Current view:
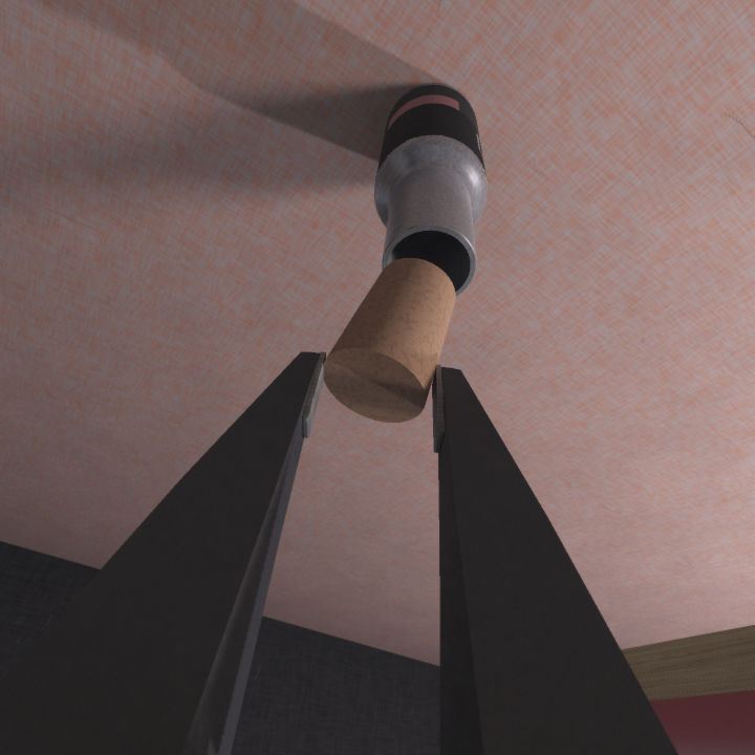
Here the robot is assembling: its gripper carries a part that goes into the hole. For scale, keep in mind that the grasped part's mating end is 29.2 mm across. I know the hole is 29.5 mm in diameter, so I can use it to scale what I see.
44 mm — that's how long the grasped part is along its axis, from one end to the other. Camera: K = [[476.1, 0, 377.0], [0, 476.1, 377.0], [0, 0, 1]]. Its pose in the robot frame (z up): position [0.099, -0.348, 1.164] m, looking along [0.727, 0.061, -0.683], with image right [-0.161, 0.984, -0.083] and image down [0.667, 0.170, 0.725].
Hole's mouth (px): x=428, y=267
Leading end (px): x=416, y=291
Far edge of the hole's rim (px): x=427, y=300
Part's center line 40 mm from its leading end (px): x=377, y=377
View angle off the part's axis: 41.4 deg
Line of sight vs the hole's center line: 33.6 deg
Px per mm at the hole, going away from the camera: 2.4
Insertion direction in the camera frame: [0.08, -0.73, 0.68]
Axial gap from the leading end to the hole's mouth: 15 mm
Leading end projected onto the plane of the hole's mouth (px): x=417, y=266
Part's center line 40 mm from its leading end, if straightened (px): x=412, y=377

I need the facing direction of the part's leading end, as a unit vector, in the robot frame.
[-0.09, 0.24, -0.97]

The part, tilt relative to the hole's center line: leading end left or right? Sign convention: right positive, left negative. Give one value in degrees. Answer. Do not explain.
14.6

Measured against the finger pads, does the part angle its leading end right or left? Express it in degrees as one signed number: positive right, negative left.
14.2

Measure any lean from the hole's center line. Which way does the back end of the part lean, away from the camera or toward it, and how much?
Away from the camera, 2.5 degrees.

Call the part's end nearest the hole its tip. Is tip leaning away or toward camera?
toward
